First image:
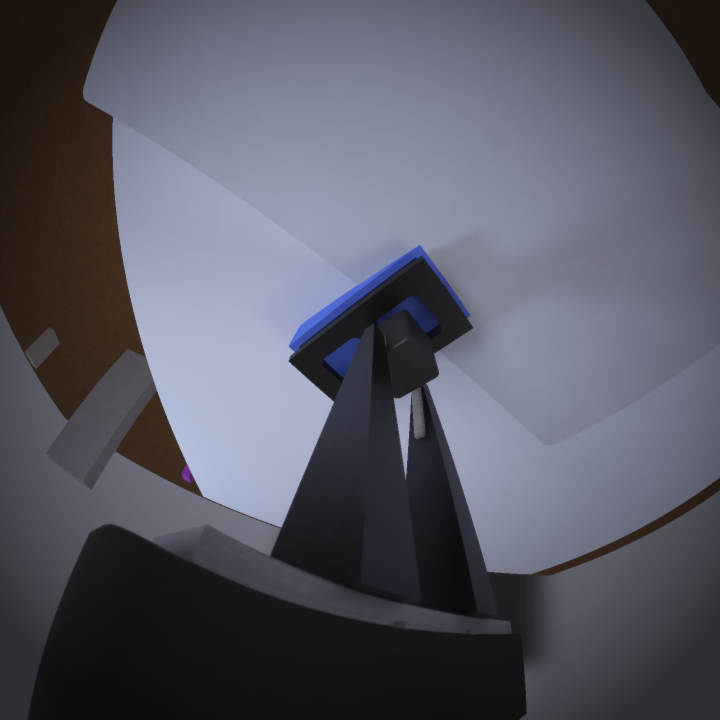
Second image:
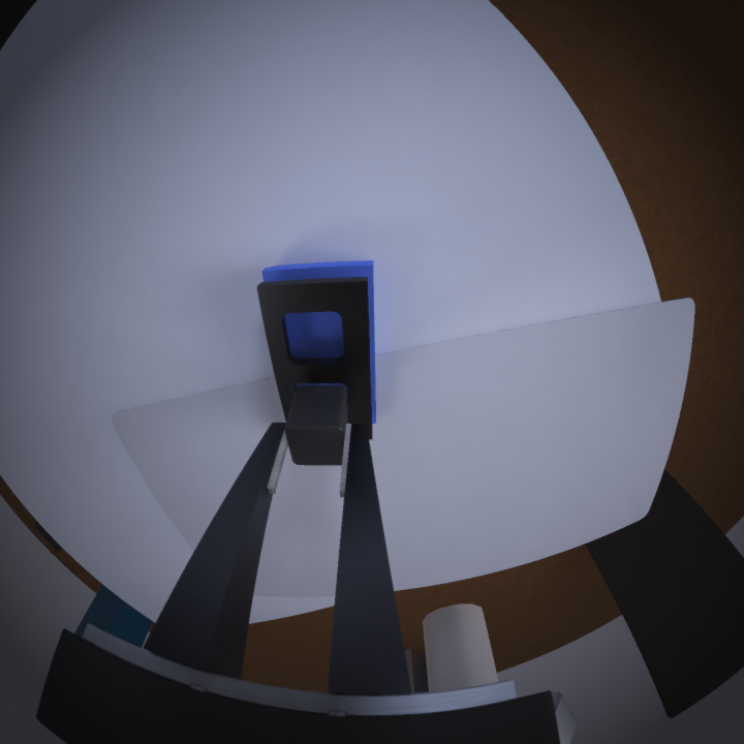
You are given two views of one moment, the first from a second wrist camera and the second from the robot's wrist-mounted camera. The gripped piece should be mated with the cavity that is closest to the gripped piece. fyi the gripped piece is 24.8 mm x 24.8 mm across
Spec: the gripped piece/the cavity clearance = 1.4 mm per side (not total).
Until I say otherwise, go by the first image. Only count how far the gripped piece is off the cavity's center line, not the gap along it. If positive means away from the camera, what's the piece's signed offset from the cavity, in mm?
+1.1 mm
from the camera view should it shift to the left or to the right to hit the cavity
to the right
